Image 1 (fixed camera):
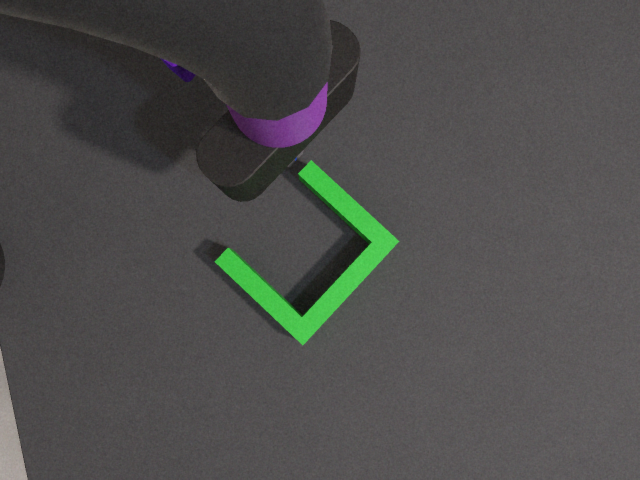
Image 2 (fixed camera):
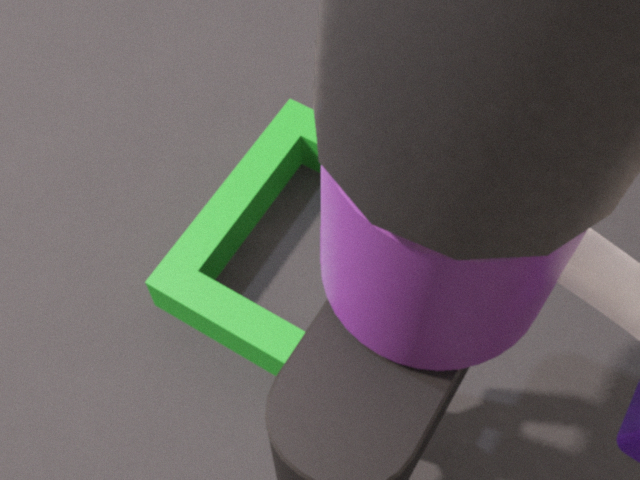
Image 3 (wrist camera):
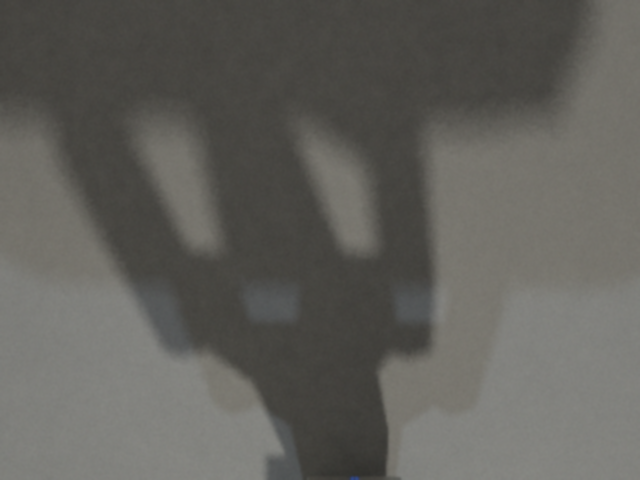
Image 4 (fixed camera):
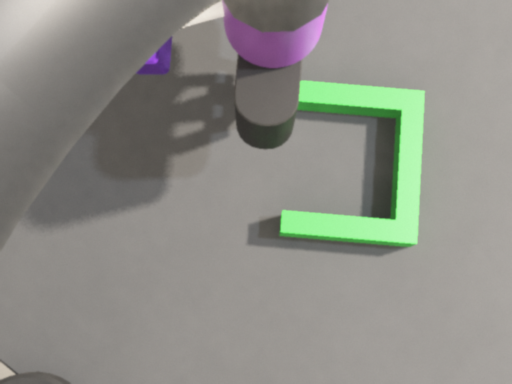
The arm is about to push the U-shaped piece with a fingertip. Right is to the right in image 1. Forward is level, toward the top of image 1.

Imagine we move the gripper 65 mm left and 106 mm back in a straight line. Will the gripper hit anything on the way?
Yes.
